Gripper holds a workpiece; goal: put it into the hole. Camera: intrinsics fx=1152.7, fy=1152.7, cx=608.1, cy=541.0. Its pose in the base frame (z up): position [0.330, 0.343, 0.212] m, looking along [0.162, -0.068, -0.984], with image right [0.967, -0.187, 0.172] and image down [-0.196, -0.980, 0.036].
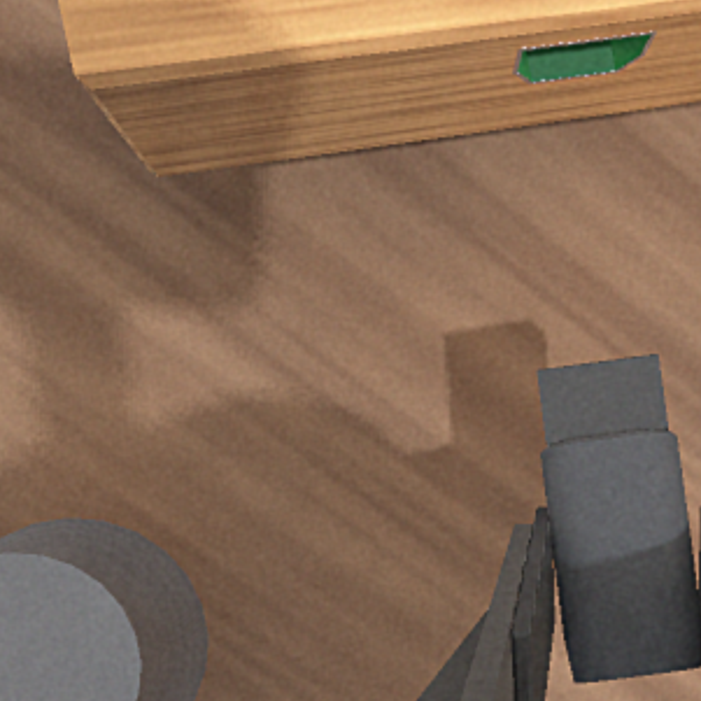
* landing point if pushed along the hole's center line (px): (544, 81)
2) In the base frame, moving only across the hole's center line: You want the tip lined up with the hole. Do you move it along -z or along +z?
+z
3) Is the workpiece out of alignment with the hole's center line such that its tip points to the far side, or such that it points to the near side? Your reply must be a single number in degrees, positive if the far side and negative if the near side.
8
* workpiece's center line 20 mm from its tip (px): (617, 512)
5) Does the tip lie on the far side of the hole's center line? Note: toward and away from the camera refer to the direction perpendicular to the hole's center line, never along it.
yes
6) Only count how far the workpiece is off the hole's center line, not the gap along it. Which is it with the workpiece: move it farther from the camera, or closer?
Move it closer to the camera, 5.5 mm.
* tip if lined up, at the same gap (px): (636, 360)
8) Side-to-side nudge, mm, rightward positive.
5.3 mm
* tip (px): (599, 370)
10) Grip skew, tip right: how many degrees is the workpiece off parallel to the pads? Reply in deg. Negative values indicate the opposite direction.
-7
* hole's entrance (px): (580, 59)
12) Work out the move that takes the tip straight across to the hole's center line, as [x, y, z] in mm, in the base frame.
[4.1, 0.0, 6.4]
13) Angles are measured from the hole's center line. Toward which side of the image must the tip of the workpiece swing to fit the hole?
Left
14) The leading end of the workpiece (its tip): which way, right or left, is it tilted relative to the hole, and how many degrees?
Right, 3°
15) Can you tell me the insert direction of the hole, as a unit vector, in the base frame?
[0.00, 1.00, 0.00]
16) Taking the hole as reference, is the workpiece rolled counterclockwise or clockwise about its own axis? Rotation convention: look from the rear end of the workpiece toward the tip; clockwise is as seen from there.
counterclockwise
